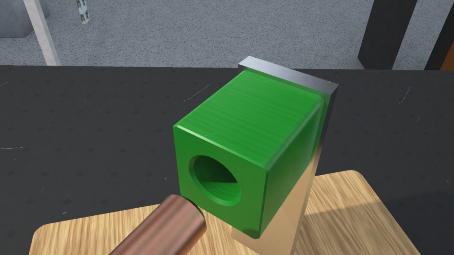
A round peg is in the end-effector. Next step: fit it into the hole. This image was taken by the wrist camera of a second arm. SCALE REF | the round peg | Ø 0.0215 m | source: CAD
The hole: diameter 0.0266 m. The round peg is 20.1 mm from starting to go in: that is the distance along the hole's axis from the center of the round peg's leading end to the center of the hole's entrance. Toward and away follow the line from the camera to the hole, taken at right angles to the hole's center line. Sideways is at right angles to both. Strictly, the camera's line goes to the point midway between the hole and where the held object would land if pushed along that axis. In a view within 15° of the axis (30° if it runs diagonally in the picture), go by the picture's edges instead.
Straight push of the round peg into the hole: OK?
Yes. It's lined up and straight, so slide it straight in.

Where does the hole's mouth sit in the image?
(213,181)

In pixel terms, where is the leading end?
(189,211)

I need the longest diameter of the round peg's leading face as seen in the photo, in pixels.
41 px

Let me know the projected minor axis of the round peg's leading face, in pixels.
18 px

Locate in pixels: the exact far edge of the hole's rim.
(203,191)

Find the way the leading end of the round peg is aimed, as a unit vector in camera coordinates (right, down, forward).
[0.56, -0.52, 0.65]

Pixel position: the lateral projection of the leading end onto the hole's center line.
(186,210)

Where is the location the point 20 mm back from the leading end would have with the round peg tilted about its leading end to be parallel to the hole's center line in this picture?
(156,247)

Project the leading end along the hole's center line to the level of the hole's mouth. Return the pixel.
(216,181)
